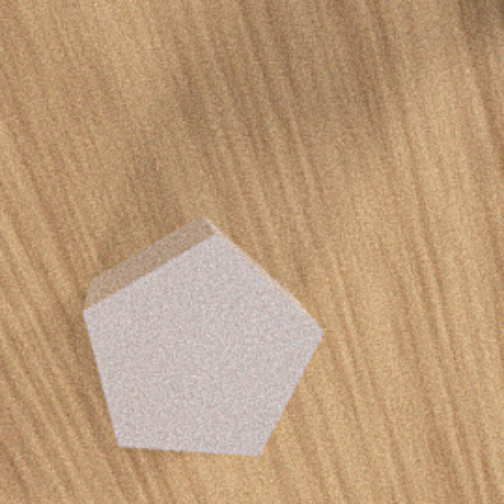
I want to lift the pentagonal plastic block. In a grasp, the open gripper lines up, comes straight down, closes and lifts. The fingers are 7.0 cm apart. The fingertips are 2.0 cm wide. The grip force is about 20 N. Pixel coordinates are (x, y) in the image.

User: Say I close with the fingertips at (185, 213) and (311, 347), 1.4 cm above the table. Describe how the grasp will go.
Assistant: It's held firmly, and lifts cleanly.
